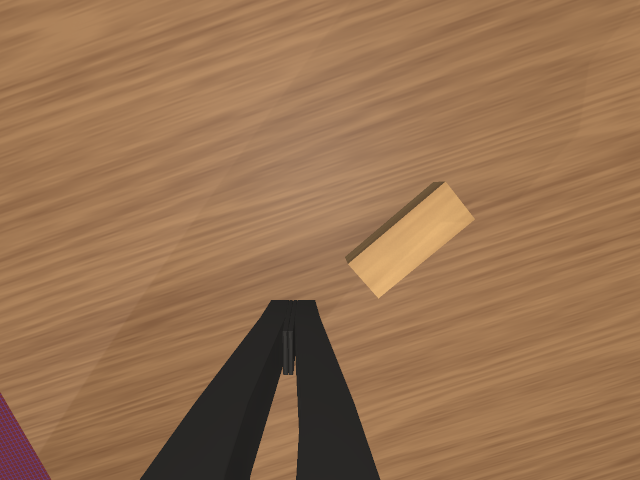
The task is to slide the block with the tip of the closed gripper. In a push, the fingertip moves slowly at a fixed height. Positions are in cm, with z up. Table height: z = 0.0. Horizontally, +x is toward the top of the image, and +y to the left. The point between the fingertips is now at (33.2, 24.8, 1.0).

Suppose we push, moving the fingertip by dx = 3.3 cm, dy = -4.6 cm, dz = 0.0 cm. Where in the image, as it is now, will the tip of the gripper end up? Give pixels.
(383, 255)

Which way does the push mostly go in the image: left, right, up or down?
right

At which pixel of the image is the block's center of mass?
(406, 239)

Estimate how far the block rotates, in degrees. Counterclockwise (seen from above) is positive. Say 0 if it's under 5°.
0

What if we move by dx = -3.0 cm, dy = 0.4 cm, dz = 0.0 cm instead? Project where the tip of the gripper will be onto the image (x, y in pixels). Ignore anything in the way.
(287, 369)

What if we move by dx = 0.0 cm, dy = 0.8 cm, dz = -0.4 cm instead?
(278, 314)
